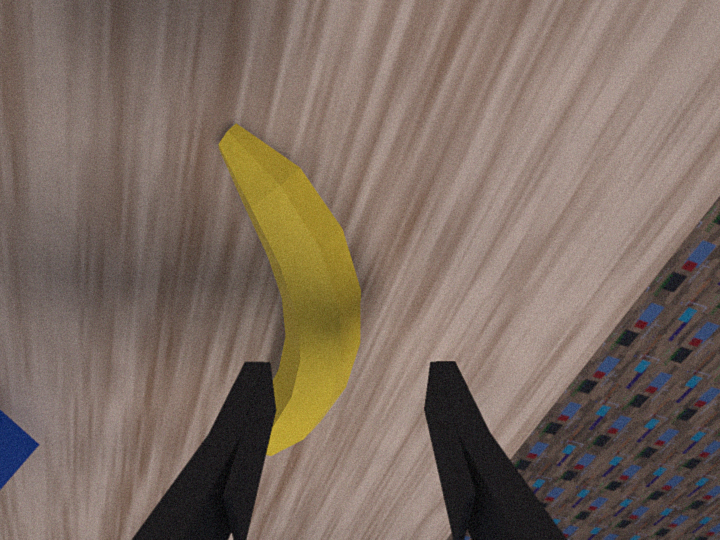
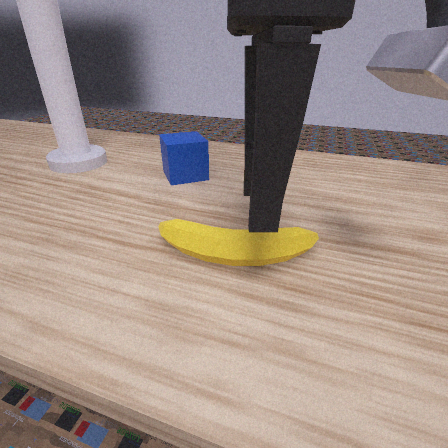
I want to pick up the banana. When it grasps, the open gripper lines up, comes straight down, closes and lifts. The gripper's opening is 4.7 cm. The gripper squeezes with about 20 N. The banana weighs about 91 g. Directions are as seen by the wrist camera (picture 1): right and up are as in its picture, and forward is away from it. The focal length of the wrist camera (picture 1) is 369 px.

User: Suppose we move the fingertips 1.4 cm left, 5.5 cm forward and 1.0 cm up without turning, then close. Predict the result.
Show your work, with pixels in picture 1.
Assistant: Open fingertips: [271, 327] and [374, 327]
Their height above the table: 0.7 cm
Way in: clear.
The fingers overlap it by 2.1 cm from their tips.
Width at the pads: 3.4 cm
Once gripped, the pads press on it about 5° from head-on.
Weight: about 91 g
Center of mass: [300, 335], 1.0 cm horizontally from the middle of where it's gripped
The pads can hold that.
Answer: It's held firmly, and lifts cleanly.
